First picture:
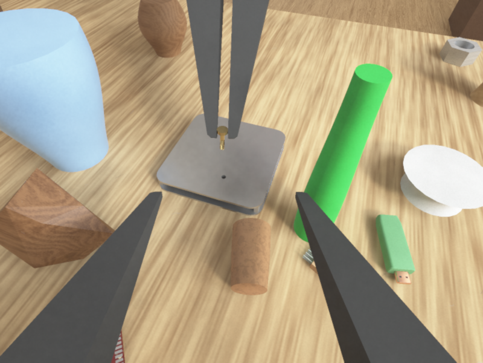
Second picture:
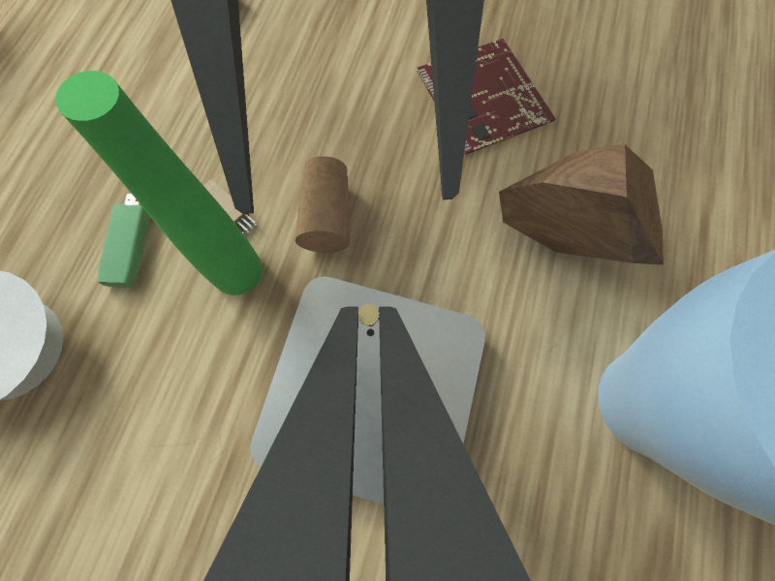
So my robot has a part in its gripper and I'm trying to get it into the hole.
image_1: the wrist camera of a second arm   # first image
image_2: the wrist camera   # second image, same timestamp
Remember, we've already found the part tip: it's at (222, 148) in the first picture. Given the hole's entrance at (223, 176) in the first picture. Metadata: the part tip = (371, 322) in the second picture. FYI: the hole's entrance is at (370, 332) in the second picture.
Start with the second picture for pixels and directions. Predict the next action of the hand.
Swing the part's upper end 3.3° right and 2.7° toward the top of the picture, pivoting on its lower end. Shift the part 2 mm toward the top of the picture. Then guide it straight in.
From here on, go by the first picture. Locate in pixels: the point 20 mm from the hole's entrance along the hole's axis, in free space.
(222, 158)
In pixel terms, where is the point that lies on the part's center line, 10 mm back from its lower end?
(222, 136)
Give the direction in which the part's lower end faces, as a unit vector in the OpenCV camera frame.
[-0.07, 0.65, 0.75]
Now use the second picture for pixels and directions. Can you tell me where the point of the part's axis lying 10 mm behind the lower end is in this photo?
(369, 317)
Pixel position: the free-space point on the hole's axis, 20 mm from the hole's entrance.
(370, 321)
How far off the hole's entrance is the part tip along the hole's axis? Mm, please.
27 mm
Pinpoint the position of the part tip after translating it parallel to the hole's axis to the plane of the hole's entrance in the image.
(370, 337)
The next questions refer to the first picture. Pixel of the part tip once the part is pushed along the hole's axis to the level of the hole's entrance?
(223, 174)
